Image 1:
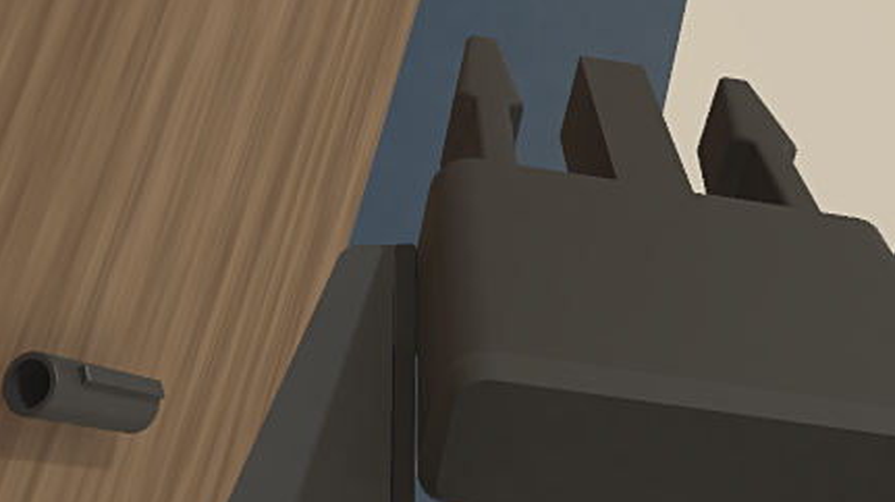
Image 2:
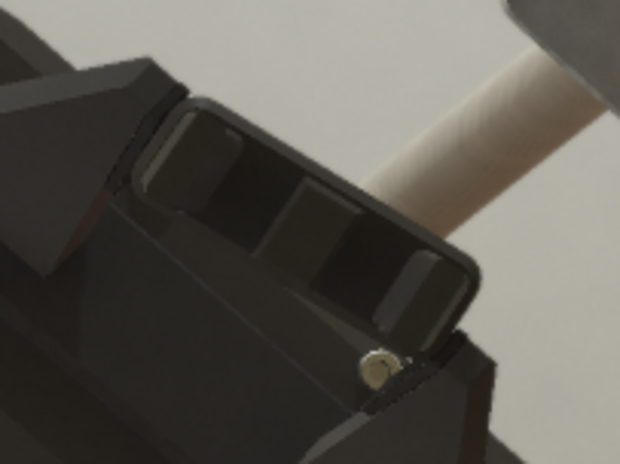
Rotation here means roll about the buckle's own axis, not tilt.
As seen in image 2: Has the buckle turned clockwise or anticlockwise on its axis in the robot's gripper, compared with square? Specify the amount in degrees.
anticlockwise, 10°
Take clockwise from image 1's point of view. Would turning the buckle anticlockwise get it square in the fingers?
yes
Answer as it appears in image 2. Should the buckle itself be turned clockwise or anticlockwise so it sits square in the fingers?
clockwise
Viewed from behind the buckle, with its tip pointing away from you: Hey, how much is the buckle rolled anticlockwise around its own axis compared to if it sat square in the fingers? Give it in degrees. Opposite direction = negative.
-10
